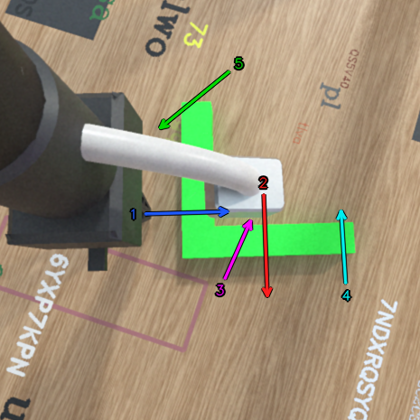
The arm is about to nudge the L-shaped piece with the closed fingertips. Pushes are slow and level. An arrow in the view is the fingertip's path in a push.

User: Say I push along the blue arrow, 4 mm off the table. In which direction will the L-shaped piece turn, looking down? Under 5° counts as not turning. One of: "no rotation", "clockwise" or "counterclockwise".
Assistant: no rotation
